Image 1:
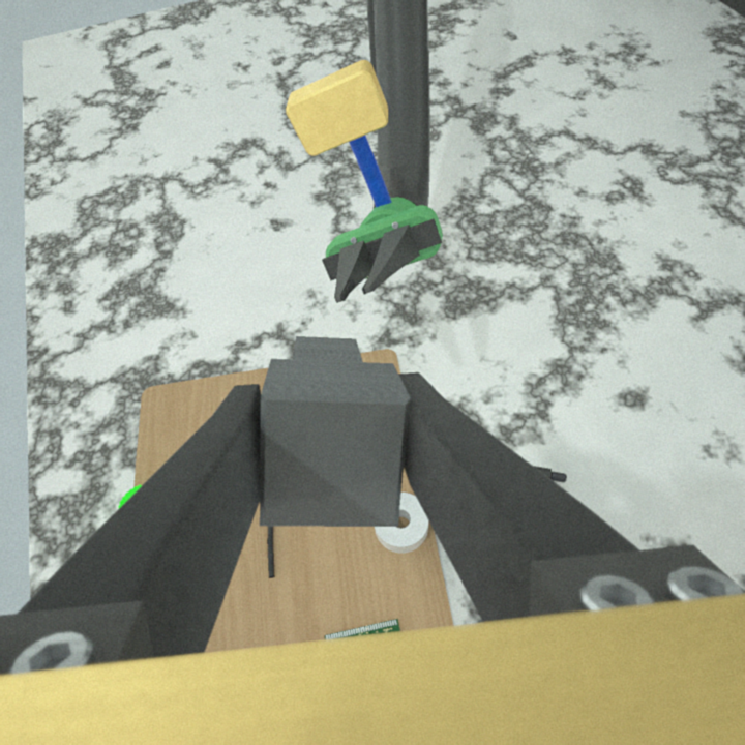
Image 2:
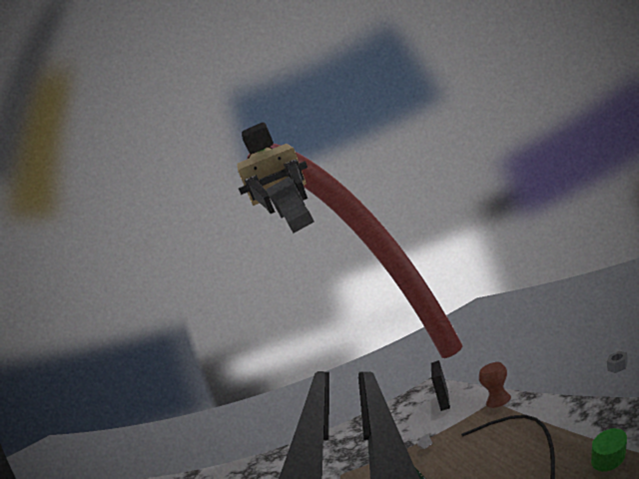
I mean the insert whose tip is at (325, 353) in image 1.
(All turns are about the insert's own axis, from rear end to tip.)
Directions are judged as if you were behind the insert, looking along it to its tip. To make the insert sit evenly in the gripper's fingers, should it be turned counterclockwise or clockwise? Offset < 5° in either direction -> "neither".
Counterclockwise
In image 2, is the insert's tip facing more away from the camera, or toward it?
Toward
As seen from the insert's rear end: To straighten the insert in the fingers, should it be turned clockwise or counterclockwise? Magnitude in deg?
7° counterclockwise
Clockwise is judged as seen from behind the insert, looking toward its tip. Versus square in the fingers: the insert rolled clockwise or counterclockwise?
Clockwise
